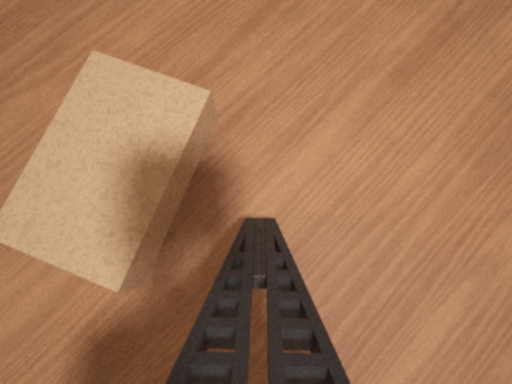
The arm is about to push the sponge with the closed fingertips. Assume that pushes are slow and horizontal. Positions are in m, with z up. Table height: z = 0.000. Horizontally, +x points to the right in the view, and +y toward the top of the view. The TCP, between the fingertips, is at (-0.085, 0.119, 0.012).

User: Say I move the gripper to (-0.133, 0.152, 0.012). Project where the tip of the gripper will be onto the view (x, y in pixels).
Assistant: (159, 154)

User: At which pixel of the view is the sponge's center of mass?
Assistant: (118, 168)

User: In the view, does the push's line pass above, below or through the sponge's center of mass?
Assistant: Above it

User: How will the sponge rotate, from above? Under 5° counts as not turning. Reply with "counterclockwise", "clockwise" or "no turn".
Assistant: counterclockwise
